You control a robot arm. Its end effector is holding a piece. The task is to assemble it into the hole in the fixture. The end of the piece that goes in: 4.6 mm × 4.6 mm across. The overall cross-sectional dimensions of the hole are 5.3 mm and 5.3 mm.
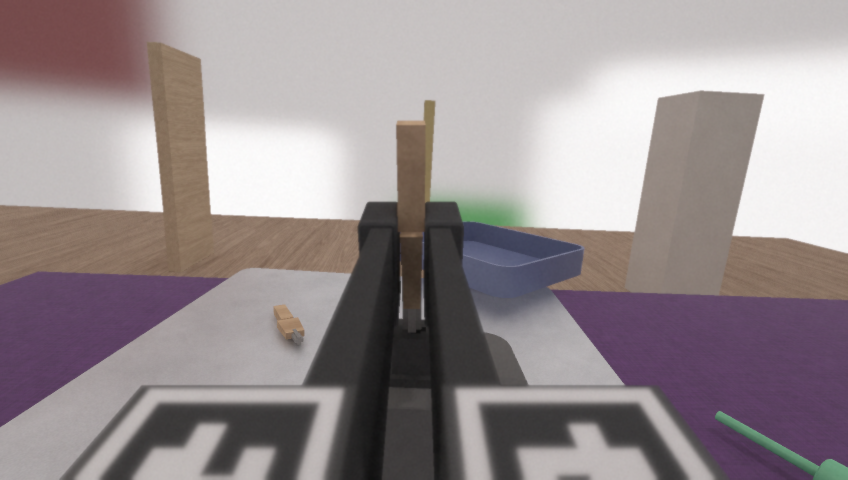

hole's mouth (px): (415, 328)
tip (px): (412, 327)
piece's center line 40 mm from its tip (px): (411, 167)
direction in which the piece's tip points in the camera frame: [0.00, 0.92, 0.38]
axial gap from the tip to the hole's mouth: 0.9 mm
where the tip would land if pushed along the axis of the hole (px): (411, 330)
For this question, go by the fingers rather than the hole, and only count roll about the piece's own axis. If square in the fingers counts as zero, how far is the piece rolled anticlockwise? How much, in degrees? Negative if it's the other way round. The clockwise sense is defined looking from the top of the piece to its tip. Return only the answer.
1
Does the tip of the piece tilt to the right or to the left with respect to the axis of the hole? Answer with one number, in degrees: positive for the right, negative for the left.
3
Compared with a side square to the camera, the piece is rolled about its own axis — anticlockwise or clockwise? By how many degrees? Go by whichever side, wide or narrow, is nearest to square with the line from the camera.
0°
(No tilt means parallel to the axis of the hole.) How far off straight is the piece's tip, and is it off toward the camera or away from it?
9°, away from the camera
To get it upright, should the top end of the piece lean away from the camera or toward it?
away
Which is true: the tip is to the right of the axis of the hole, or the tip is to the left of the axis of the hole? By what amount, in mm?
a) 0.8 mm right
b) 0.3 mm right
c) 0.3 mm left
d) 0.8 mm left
d
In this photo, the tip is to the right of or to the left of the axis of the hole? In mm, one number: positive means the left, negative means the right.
0.8
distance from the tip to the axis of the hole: 1.5 mm
